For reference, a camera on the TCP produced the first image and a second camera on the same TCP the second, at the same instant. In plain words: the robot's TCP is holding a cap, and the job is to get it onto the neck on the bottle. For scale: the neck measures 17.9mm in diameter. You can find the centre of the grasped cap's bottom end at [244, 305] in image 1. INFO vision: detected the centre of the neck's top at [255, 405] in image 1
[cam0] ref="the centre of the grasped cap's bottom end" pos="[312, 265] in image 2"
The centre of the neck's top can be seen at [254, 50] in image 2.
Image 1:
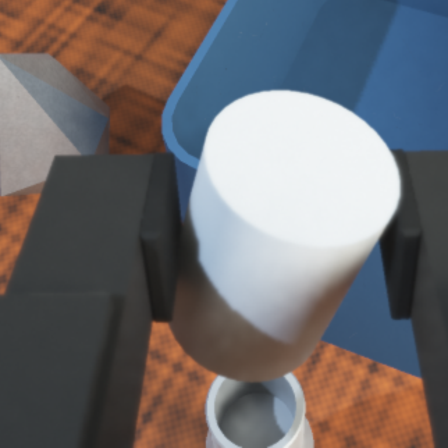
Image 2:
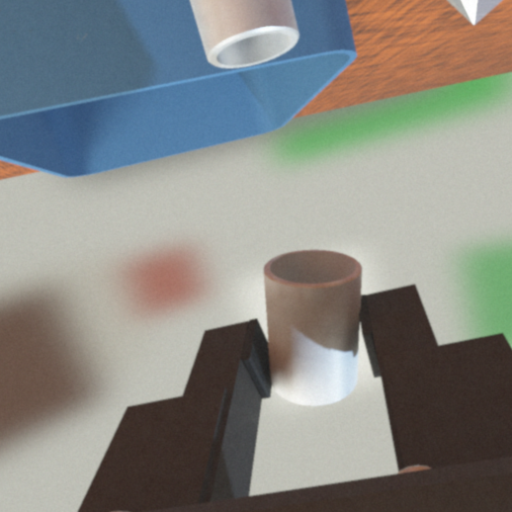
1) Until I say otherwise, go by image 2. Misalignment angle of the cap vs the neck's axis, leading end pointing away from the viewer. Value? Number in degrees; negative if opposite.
-11
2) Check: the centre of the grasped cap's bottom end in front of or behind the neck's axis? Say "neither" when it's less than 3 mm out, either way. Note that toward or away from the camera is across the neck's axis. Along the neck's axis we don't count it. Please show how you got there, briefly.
Image 2: leading end at [312, 265], neck at [254, 50]
Image 1: leading end at [244, 305], neck at [255, 405]
Let g be the gap along the axis, d the offset away from image 2's camera, and s the offset to the right in image 2
s ≈ 0.2 mm
In image 2 it looks 42.0 mm out along the axis: 0.96 g + 0.29 d = 42.0
In image 1 it looks 12.7 mm out along the axis: 0.27 g + 0.93 d + 0.25 s = 12.7
Solving: g = 43.5 mm, d = 1.0 mm
Final answer: neither
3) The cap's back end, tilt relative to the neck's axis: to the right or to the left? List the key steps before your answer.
Leading end at [312, 265]
20 mm back along its center line: [313, 342]
If it were straight, that would be at [334, 347]
The difference has a component of 19.3 px to the left
At about 4.2 px/mm, that's 19.3 / 4.2 = 4.6 mm
Its back end leans asin(4.6 / 20) = 13° that way, so its leading end points to the right
Final answer: Left
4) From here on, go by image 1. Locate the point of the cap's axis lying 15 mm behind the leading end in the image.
[271, 241]
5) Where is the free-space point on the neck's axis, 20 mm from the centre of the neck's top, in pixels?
[251, 369]
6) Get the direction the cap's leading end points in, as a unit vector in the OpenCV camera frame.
[-0.24, 0.70, 0.68]
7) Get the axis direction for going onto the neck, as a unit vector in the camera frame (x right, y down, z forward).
[0.01, 0.60, 0.80]
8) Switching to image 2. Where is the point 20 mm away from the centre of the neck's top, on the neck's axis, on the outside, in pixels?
[282, 157]
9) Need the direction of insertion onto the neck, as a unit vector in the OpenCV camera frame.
[-0.25, -0.93, -0.26]
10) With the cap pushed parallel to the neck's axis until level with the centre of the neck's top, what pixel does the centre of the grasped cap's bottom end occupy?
[255, 52]
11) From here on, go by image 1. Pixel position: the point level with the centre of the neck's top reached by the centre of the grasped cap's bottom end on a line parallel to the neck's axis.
[255, 399]
